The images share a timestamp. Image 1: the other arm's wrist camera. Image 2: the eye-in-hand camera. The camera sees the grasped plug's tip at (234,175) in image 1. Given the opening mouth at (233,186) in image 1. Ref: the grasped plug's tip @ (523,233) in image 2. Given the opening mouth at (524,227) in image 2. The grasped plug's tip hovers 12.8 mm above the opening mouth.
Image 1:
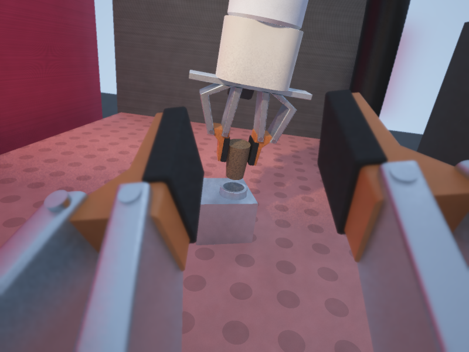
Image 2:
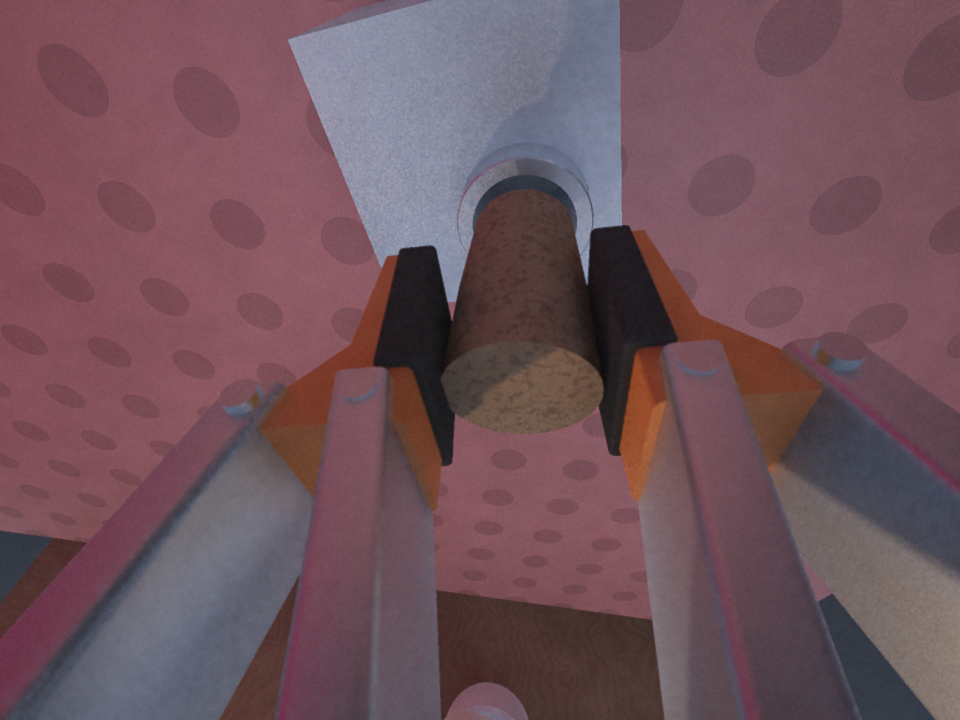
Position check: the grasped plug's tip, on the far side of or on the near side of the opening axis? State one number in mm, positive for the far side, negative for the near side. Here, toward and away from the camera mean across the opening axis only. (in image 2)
-4.9
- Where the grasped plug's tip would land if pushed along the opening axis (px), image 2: (524,207)
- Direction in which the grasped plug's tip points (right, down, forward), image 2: [0.07, -0.79, 0.61]
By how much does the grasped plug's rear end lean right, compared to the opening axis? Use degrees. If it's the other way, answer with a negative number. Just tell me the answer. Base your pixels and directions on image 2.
0
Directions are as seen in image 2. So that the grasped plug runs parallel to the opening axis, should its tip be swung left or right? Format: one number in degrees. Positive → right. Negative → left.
0
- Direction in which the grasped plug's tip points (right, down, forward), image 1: [-0.12, 0.84, 0.52]
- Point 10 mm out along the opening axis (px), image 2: (523,247)
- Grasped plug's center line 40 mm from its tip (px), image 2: (520,382)
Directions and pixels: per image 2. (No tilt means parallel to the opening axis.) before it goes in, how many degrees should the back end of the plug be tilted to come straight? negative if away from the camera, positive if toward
+9°
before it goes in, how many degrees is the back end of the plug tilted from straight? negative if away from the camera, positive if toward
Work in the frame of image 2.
-9°
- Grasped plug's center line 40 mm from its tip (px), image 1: (238,145)
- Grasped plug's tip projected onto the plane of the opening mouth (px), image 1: (233,184)
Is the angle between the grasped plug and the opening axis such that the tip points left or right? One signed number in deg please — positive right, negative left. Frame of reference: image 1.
-1
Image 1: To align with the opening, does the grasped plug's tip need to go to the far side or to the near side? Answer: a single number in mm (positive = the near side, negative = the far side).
+4.9
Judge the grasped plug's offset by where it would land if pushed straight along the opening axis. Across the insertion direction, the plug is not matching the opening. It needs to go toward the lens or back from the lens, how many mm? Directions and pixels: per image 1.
Toward the lens, 4.9 mm.
